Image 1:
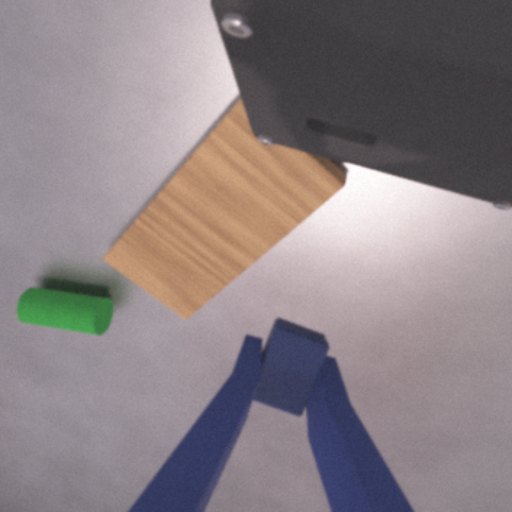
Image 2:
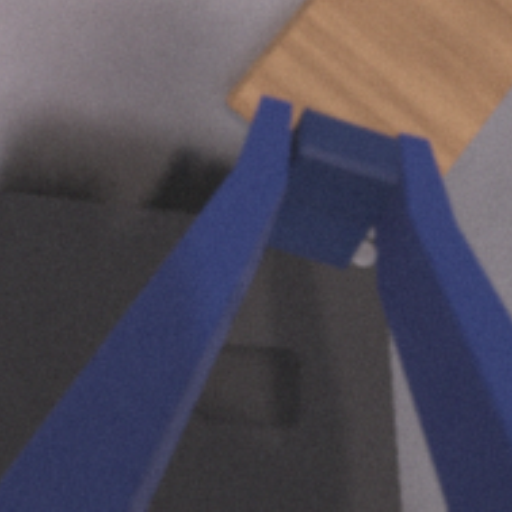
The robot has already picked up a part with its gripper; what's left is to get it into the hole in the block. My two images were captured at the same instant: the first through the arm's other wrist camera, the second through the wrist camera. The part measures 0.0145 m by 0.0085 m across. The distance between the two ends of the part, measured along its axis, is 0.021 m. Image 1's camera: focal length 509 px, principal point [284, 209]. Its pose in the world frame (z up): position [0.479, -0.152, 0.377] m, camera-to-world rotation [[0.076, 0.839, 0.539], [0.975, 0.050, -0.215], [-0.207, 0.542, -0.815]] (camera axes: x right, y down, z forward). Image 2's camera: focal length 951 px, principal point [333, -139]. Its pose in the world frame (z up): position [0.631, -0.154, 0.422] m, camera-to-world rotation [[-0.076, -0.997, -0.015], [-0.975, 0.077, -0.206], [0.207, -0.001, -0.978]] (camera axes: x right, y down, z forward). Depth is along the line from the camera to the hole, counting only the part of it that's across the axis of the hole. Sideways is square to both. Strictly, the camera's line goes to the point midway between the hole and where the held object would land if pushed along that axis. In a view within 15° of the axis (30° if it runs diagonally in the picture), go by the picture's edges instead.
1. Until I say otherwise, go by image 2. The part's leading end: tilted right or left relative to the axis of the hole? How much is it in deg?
Left, 1°
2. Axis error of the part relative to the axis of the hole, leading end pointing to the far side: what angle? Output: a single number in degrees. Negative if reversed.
-11
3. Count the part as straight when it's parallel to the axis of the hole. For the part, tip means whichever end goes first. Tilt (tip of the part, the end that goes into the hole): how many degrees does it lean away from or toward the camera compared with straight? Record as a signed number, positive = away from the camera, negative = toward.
-11°
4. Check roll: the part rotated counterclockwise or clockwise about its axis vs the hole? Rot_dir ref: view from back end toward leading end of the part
Clockwise
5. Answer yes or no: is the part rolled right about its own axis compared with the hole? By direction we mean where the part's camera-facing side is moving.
No
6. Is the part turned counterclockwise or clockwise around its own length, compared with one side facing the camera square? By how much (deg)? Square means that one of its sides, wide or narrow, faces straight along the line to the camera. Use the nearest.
Counterclockwise, 19°
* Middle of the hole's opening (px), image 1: [339, 134]
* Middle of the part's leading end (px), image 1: [303, 329]
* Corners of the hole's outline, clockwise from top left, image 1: [305, 117], [378, 137], [371, 150], [304, 132]
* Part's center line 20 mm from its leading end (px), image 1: [274, 400]
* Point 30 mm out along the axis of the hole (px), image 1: [309, 241]
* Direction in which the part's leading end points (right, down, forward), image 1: [0.37, -0.93, -0.05]
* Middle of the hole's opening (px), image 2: [250, 381]
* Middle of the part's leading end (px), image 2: [299, 234]
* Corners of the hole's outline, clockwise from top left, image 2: [200, 338], [302, 347], [302, 426], [194, 418]
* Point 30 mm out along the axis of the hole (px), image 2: [292, 308]
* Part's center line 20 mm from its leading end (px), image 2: [351, 143]
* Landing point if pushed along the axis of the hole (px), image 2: [225, 376]
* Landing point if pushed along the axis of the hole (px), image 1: [356, 139]
